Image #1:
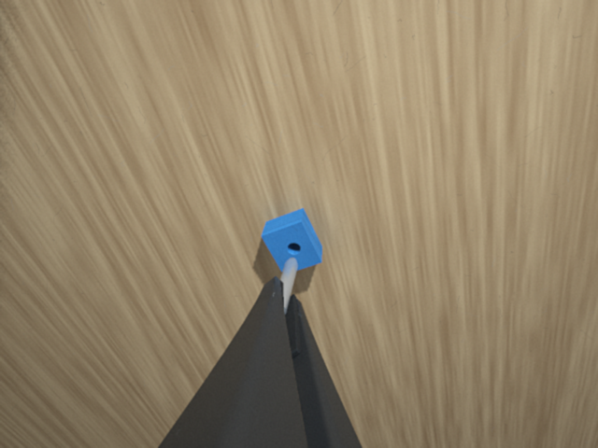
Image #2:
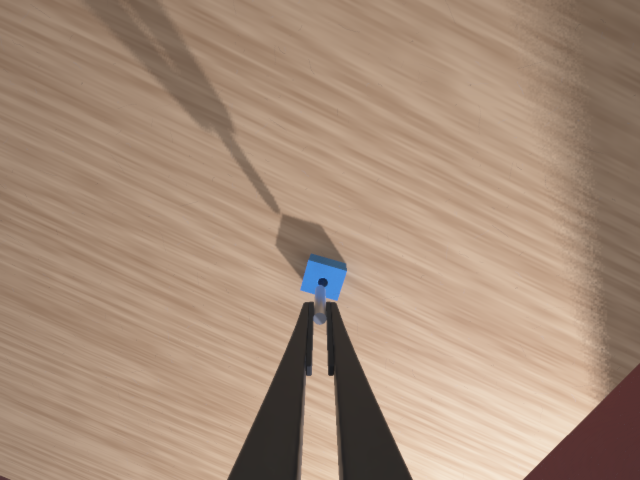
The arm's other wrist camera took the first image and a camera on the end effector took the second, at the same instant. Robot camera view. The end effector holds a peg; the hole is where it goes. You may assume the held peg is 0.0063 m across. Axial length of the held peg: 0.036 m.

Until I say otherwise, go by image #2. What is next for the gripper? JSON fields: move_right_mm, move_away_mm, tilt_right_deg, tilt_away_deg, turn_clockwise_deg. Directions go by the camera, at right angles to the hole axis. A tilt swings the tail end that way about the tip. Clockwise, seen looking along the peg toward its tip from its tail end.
{"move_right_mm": 0.9, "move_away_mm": 0.4, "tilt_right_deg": -4, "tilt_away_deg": 2, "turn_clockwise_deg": 0}
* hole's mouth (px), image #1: [294, 248]
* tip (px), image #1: [292, 260]
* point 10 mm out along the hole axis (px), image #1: [292, 260]
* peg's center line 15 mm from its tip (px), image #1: [287, 279]
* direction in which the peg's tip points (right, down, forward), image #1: [0.14, -0.45, 0.88]
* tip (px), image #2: [320, 287]
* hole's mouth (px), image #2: [322, 282]
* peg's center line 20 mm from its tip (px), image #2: [320, 303]
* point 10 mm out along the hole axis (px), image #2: [321, 289]
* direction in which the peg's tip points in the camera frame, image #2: [0.01, -0.21, 0.98]
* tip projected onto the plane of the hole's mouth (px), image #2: [321, 281]
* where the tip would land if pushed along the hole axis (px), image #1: [294, 250]
